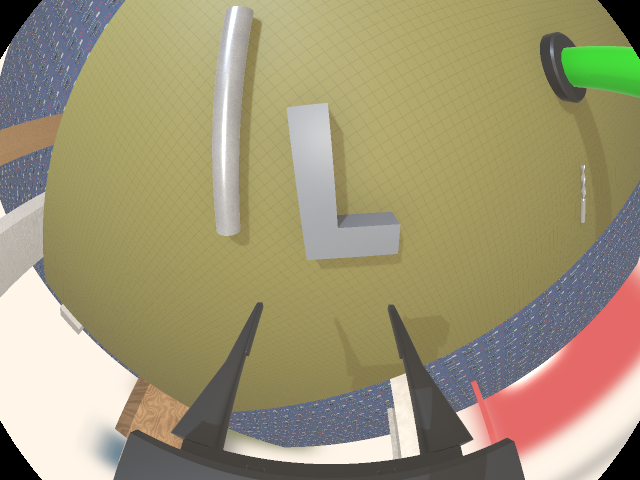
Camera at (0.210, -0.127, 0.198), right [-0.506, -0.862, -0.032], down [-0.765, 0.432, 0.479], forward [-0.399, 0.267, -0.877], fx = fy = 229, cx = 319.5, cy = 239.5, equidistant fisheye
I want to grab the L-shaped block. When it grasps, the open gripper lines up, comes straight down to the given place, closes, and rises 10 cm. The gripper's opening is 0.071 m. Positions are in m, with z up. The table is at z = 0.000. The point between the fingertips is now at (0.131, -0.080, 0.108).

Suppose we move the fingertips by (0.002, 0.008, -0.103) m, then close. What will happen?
A finger hits the L-shaped block on the way in.

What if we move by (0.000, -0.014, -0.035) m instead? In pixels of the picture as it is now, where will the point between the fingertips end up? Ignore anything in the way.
(344, 261)

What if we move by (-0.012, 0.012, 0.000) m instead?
(317, 325)

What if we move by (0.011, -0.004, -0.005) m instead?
(321, 285)

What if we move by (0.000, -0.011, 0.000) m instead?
(343, 299)
